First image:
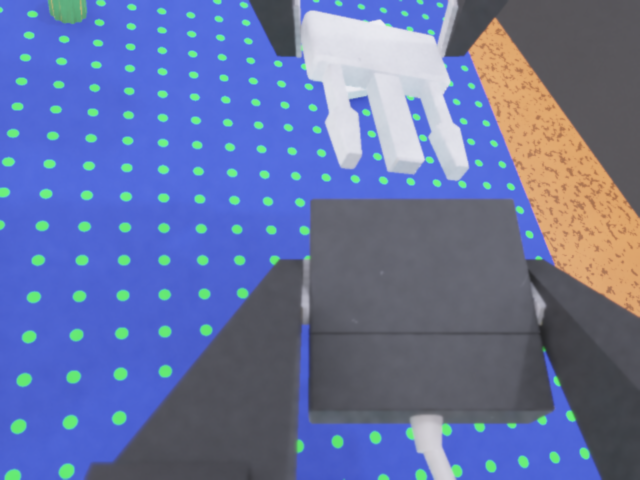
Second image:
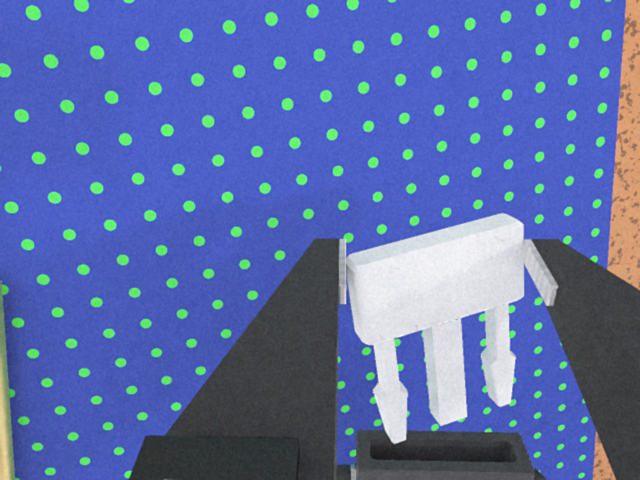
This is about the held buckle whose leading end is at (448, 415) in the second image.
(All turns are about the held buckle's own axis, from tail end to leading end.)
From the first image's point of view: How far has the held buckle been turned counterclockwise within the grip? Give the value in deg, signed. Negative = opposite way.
-18.7

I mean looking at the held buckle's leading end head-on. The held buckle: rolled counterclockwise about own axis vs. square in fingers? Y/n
no

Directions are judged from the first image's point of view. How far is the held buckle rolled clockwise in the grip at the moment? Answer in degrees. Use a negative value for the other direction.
18.7
